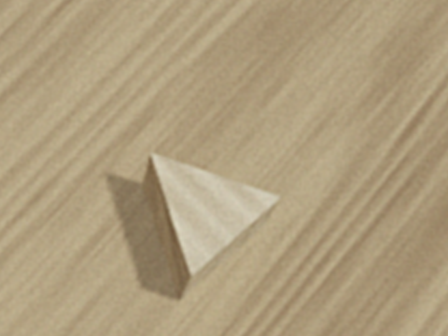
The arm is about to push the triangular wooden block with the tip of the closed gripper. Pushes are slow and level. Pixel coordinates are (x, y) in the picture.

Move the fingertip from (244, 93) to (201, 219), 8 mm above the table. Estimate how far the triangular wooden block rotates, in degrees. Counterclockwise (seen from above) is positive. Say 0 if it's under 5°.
0
